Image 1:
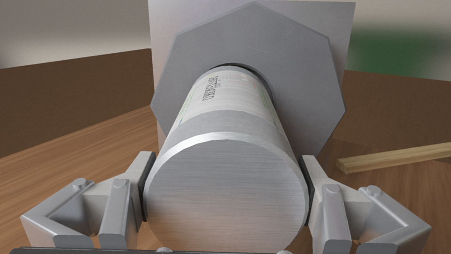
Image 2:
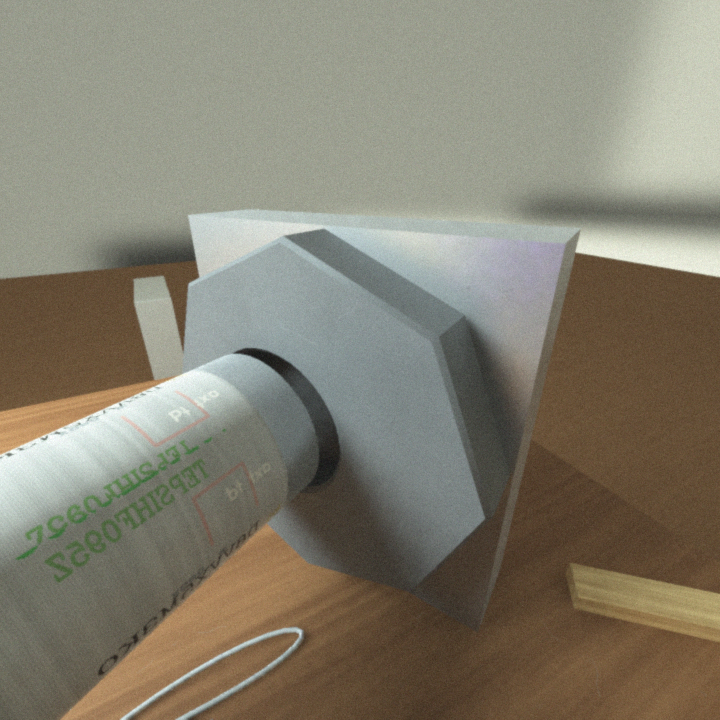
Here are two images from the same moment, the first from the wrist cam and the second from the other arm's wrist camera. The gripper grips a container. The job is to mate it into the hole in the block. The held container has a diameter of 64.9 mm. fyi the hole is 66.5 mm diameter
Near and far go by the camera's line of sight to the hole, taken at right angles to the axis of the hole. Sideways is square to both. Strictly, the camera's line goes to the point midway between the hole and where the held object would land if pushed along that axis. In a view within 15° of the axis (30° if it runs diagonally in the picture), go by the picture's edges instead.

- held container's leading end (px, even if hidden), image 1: [228, 106]

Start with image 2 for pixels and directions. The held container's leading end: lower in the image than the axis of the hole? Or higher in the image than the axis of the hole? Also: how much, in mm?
higher, 3.4 mm

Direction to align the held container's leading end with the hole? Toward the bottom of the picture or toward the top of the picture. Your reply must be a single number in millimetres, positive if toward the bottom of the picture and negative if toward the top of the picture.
3.4
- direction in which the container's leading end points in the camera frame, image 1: [0.01, -0.38, 0.93]
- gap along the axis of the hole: 3.4 mm
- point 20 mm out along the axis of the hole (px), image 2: [238, 449]
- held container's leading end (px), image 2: [262, 422]
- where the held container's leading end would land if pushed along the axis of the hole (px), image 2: [267, 418]

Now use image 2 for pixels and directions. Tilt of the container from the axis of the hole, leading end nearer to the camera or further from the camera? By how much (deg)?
0 deg
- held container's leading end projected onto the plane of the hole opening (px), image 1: [228, 104]
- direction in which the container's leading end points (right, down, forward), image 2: [0.55, -0.37, 0.75]

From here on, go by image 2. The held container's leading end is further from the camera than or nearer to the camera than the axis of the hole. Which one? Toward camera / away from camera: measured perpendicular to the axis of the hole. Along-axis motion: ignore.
further

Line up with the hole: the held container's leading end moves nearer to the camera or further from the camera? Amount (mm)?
nearer, 1.7 mm
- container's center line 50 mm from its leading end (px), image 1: [227, 130]
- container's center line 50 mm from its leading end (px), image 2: [152, 496]
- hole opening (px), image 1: [232, 106]
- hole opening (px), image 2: [274, 424]
